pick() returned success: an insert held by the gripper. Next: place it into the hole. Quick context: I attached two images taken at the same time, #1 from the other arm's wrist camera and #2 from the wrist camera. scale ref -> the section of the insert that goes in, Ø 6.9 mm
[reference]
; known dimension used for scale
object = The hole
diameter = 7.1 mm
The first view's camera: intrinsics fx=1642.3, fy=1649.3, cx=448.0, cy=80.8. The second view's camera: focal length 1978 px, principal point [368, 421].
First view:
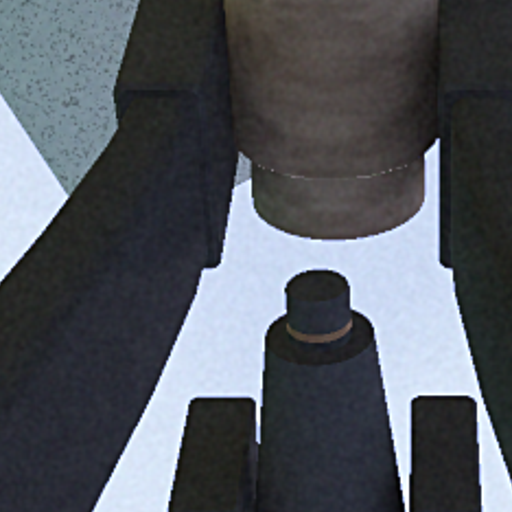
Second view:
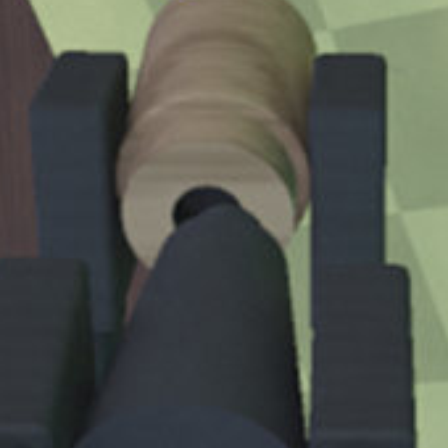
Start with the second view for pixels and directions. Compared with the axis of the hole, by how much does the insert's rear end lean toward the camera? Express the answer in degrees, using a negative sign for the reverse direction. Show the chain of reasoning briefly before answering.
If it were straight, the insert would be seen about 30° from end-on
It's seen about 31° from end-on
Its rear end leans 31 - 30 = 1° away from the camera, so its tip points toward the camera
So: -1
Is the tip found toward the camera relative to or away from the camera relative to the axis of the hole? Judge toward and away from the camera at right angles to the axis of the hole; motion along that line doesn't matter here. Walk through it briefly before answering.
The second view: tip at [228, 235], hole at [208, 217]
The first view: tip at [317, 285], hole at [339, 195]
Let g be the gap along the axis, d the offset away from the second view's camera, and s the offset to the right in the second view
s ≈ 2.1 mm
In the second view it looks 1.3 mm out along the axis: 0.49 g + 0.87 d - 0.01 s = 1.3
In the first view it looks 9.4 mm out along the axis: 0.87 g + 0.49 d + 0.04 s = 9.4
Solving: g = 14.4 mm, d = -6.6 mm
So: Toward
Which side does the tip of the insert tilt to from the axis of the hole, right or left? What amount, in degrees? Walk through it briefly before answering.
Tip at [228, 235]
30 mm back along its center line: [198, 425]
If it were straight, that would be at [204, 421]
The difference has a component of 5.0 px left
At about 12.56 px/mm, that's 5.0 / 12.56 = 0.4 mm
Its rear end leans asin(0.4 / 30) = 1° that way, so its tip points right
So: Right, 1°
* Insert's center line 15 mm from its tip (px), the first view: [323, 402]
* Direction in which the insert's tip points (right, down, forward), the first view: [-0.02, -0.91, -0.42]
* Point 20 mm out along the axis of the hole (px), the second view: [192, 324]
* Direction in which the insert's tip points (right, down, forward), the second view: [0.02, -0.58, 0.81]
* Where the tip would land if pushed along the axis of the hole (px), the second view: [237, 163]
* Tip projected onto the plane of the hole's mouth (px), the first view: [312, 166]
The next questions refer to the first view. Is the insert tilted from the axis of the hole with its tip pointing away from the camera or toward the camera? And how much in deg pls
Away, 1°
